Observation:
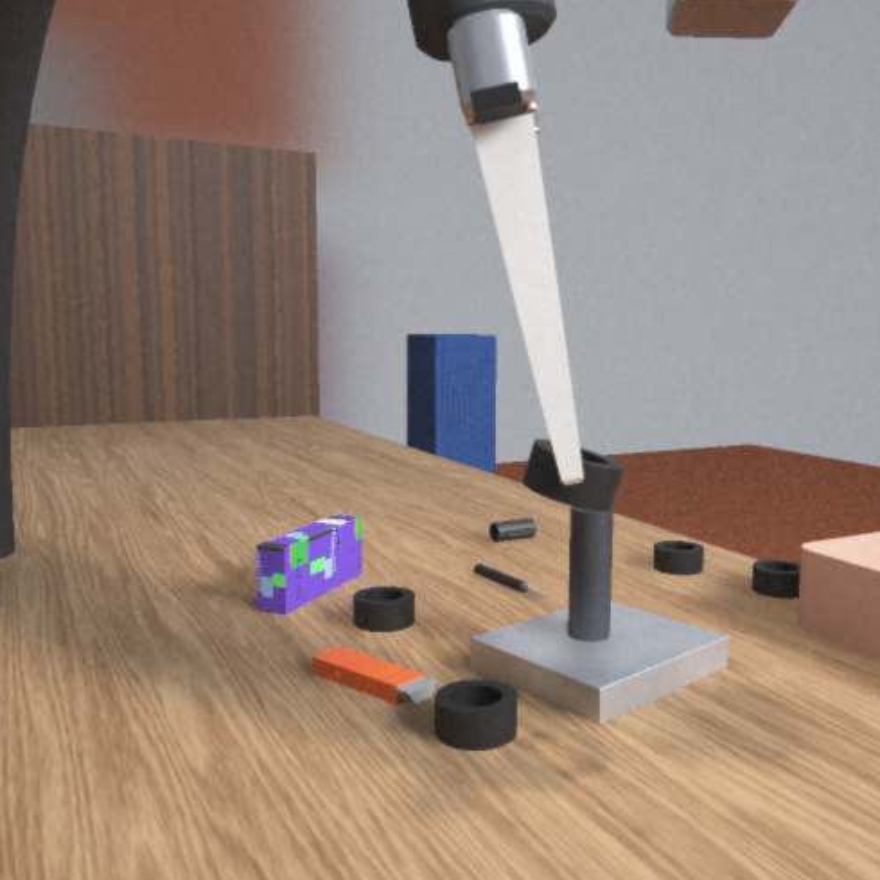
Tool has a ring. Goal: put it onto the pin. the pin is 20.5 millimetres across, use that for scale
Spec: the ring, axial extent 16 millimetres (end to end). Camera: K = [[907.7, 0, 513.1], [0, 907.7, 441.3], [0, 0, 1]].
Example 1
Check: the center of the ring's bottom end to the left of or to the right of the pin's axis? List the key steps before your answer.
Bottom at [566, 494], pin at [591, 508]
Gap along the axis ≈ 26.5 mm
Pushed straight on, it lands at [565, 566]
Its miss has a component of 24.9 px to the left
Scale that way ≈ 2.38 px/mm
Offset = 24.9 / 2.38 = 10.5 mm
Answer: left
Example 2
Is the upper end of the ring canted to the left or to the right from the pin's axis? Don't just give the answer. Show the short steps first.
Bottom at [566, 494]
10 mm back along its center line: [574, 468]
If it were straight, that would be at [567, 467]
The difference has a component of 7.4 px to the right
At about 2.79 px/mm, that's 7.4 / 2.79 = 2.7 mm
Its upper end leans asin(2.7 / 10) = 16° that way, so its bottom points to the left
Answer: right
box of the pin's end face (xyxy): [570, 504, 613, 513]
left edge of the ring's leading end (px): [522, 481]
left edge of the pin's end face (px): [570, 507]
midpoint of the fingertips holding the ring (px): [572, 472]
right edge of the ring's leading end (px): [611, 508]
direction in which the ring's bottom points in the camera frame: [-0.28, 0.95, 0.16]
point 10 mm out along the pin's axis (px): [592, 487]
